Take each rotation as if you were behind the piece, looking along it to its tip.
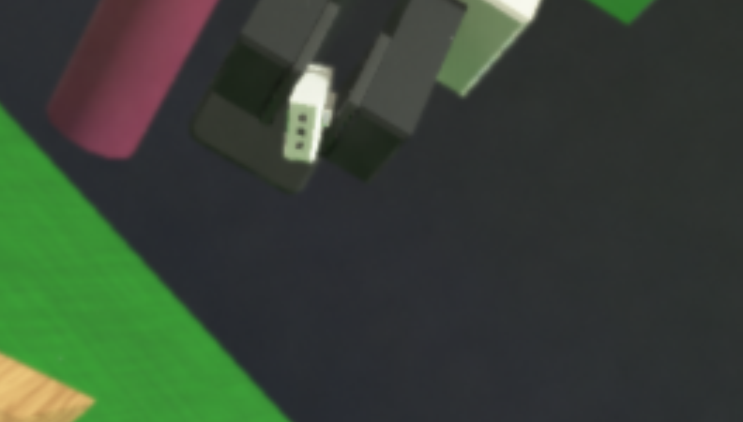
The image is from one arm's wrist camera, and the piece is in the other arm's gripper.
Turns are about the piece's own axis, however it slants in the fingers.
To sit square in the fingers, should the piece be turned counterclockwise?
Yes
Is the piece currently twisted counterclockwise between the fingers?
No
